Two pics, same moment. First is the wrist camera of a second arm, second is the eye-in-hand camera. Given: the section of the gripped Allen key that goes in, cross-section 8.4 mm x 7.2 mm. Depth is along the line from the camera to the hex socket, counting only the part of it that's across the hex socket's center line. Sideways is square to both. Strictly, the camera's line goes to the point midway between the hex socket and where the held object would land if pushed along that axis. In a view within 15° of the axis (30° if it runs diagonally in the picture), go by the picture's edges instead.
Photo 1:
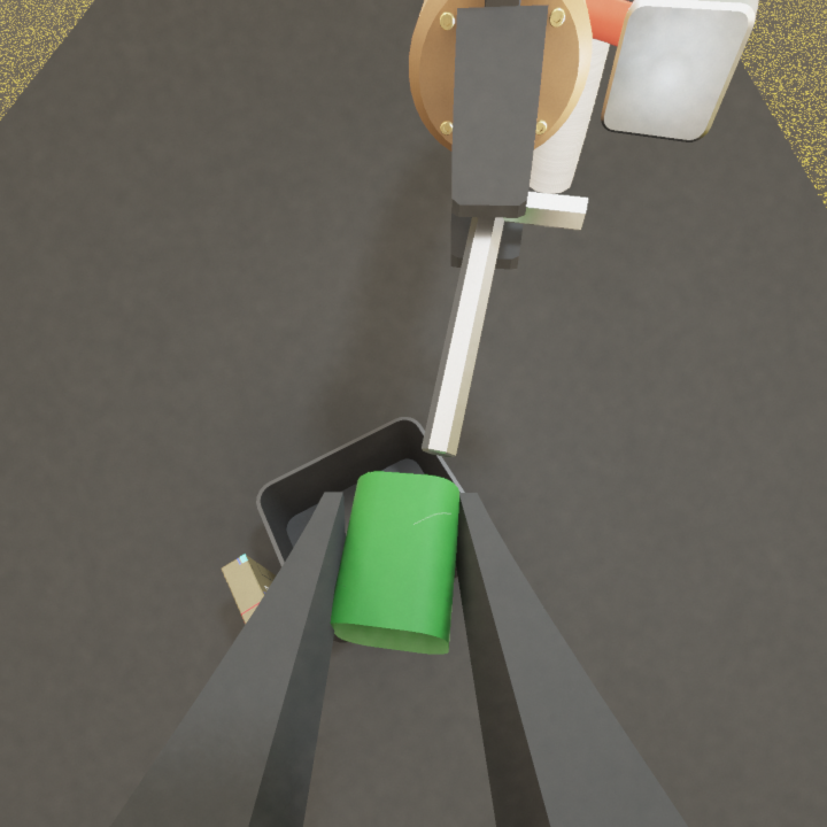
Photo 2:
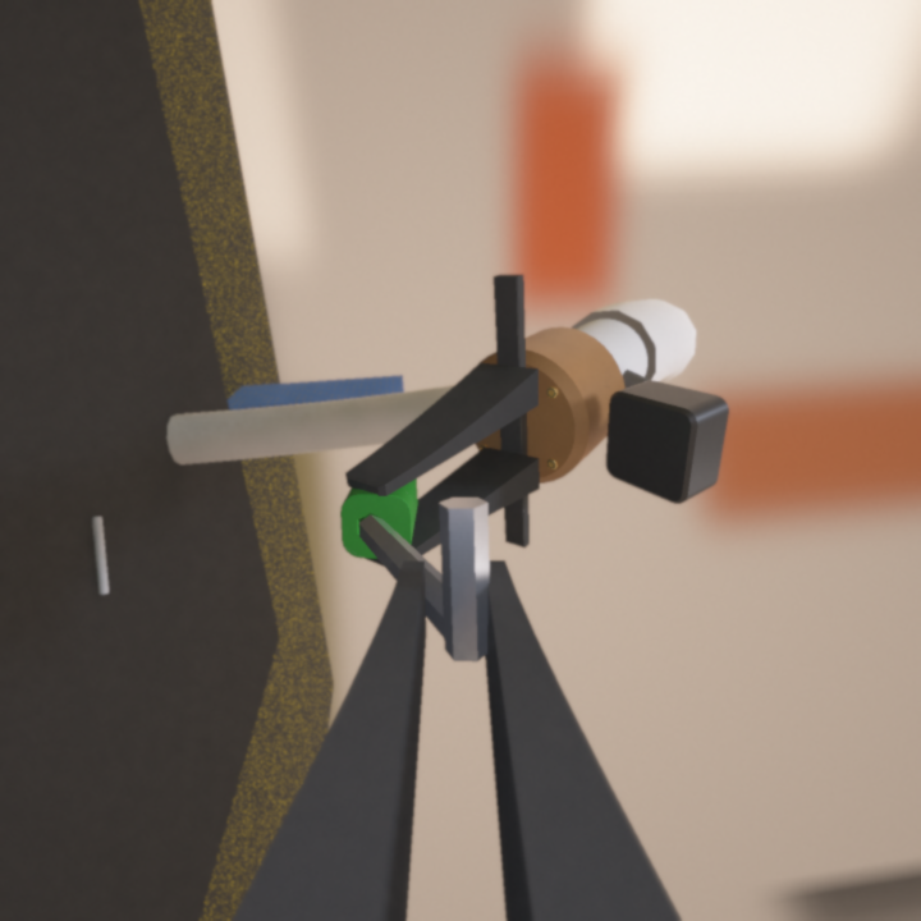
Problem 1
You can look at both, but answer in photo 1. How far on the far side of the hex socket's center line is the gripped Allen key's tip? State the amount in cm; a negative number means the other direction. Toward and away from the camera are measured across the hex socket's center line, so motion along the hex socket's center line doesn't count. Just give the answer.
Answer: -0.3

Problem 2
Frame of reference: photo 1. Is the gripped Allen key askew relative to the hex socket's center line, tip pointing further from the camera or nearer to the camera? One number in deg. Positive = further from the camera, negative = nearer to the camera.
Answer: +24

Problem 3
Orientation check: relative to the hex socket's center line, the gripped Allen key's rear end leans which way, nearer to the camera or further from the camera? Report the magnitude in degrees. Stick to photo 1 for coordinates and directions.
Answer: Nearer, 24°

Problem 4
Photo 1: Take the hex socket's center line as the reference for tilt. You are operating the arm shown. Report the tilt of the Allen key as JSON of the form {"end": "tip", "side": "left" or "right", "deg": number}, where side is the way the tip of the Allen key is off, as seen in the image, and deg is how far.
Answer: {"end": "tip", "side": "left", "deg": 5}

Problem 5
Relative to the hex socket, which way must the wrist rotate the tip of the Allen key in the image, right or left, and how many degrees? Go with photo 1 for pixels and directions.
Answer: Right, 5 degrees
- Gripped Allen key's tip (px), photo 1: [438, 454]
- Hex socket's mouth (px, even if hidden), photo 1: [411, 499]
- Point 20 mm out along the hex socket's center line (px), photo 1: [422, 426]
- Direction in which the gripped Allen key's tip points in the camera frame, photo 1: [-0.22, 0.96, -0.17]
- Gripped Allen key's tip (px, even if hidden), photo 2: [371, 527]
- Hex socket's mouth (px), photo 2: [370, 526]
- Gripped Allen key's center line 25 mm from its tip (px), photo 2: [396, 555]
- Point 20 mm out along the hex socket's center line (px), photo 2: [359, 557]
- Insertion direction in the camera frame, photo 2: [0.00, -0.31, 0.95]
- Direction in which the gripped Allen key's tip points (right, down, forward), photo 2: [-0.40, -0.16, 0.90]
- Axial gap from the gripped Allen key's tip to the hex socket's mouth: 1.1 cm
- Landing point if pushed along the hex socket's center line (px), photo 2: [376, 512]
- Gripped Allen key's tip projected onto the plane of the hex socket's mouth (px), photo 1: [433, 497]

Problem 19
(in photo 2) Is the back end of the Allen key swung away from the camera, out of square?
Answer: No

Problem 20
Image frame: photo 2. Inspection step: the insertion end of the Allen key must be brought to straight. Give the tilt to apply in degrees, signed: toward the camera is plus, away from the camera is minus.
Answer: 16°
